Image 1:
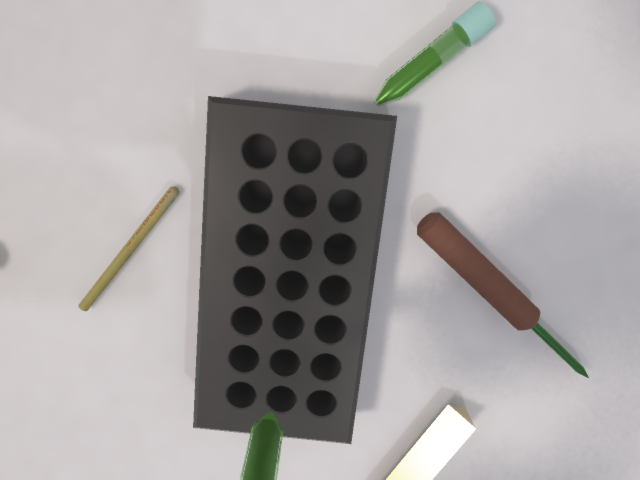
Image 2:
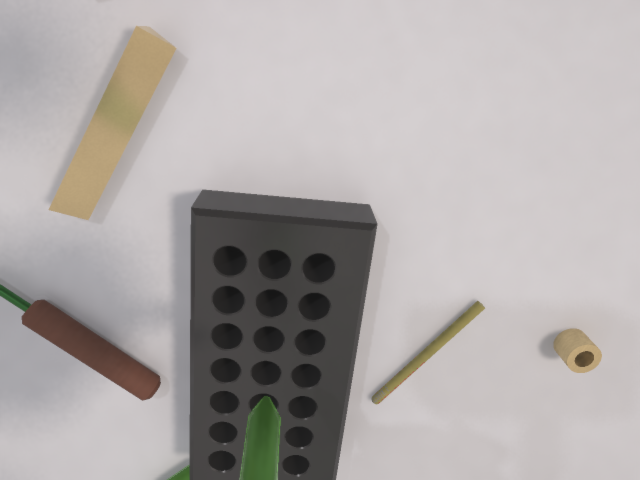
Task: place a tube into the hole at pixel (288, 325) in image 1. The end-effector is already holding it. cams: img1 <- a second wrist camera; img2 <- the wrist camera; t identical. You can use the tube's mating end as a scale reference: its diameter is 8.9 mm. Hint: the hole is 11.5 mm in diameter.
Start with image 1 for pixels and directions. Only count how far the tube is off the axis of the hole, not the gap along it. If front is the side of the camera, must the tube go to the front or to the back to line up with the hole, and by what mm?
To the front, 9.2 mm.
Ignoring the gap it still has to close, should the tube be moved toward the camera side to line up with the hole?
Yes
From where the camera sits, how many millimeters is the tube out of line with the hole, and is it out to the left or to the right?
0.7 mm, to the left
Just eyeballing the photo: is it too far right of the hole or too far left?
It's too far left.
